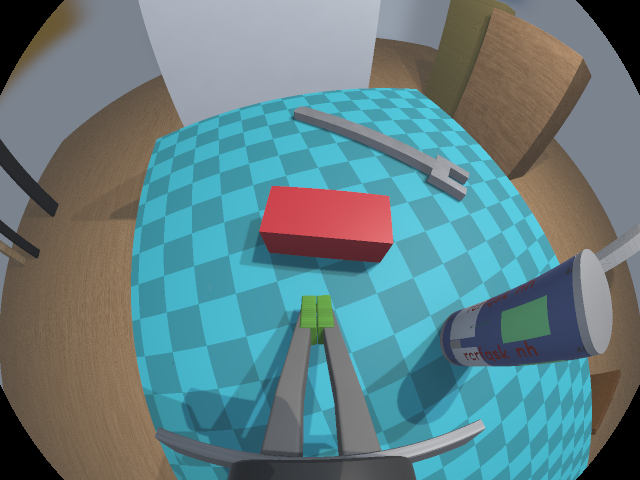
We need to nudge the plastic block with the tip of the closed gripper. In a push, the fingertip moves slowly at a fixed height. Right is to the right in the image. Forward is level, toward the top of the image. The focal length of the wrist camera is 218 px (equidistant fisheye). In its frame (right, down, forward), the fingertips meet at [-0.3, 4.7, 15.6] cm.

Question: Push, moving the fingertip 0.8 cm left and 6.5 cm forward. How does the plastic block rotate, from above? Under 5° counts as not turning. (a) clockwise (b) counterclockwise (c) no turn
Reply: a

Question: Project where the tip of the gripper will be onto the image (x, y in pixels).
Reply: [307, 227]

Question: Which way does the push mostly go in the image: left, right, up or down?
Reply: up

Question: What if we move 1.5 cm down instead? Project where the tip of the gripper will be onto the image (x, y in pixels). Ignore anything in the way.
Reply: [316, 307]

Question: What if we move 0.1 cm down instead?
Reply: [316, 304]
